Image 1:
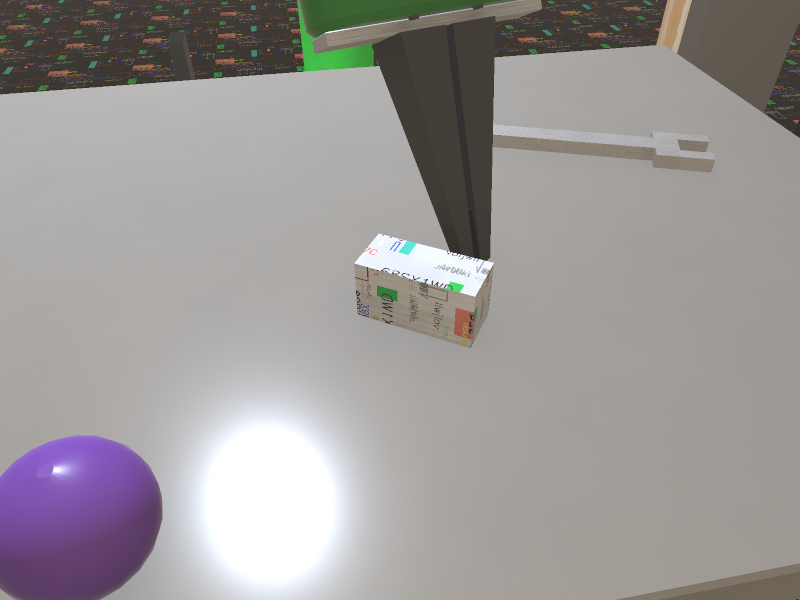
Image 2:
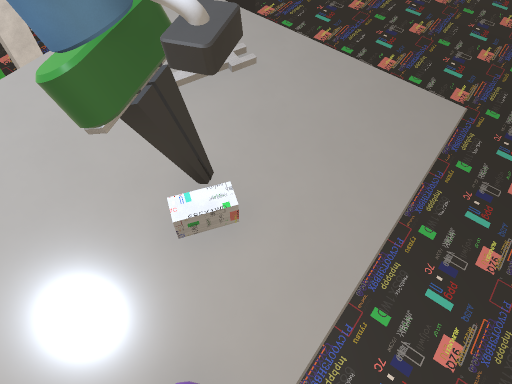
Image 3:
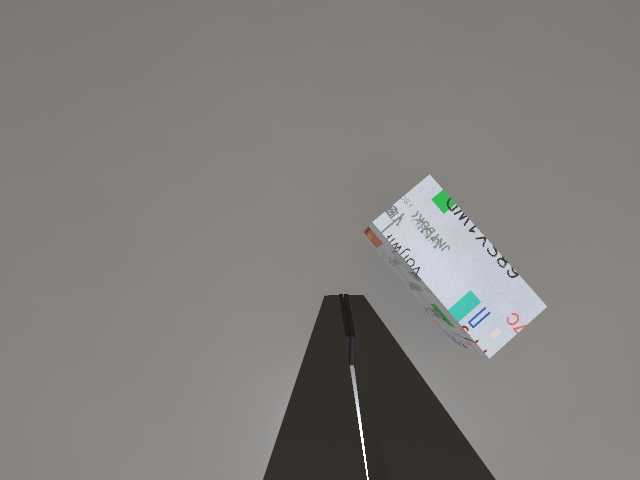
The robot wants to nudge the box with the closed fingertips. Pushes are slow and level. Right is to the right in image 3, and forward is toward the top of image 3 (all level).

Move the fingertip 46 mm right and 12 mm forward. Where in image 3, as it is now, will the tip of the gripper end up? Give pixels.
[453, 277]

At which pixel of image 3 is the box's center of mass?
[442, 265]

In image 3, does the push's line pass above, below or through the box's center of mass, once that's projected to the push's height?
Below it

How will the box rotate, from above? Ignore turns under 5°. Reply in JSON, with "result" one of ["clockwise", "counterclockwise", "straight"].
{"result": "counterclockwise"}

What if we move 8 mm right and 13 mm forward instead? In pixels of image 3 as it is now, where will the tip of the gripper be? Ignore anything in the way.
[361, 273]
